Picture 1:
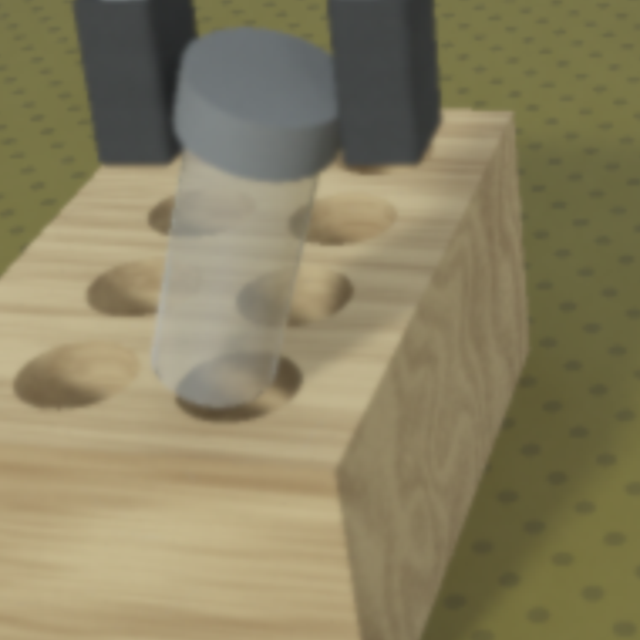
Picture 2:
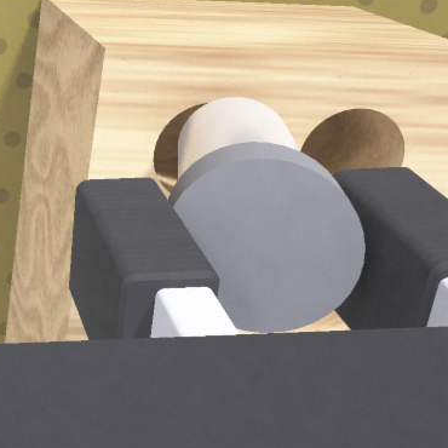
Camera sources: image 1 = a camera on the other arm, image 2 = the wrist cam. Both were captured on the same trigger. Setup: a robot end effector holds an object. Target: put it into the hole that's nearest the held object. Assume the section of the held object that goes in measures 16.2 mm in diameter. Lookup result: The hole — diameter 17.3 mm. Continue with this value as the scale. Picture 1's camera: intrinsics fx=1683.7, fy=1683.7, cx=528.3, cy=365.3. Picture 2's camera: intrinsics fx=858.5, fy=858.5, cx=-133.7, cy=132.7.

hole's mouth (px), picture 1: [238, 385]
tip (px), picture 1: [212, 367]
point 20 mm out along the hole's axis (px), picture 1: [215, 256]
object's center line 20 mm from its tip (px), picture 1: [234, 252]
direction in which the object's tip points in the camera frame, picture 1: [-0.26, 0.72, 0.65]
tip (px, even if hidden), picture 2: [232, 147]
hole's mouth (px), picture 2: [206, 153]
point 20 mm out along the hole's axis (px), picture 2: [260, 202]
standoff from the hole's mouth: 5 mm
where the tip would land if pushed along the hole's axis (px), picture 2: [221, 137]
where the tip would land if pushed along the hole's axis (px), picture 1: [218, 396]

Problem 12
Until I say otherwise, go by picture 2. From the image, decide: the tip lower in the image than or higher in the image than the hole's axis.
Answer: higher

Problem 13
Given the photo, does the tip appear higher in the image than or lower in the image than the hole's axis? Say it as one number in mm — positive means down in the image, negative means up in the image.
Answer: -3

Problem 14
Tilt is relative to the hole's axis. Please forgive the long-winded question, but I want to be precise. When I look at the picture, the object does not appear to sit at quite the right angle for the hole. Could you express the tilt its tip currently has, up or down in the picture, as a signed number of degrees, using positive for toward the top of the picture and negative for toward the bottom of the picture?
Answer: -5°

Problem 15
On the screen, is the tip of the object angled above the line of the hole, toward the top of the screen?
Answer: No

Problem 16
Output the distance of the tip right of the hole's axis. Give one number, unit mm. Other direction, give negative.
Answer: 2

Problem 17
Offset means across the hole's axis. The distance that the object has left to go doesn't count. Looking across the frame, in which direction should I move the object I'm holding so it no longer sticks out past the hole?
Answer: To the left.
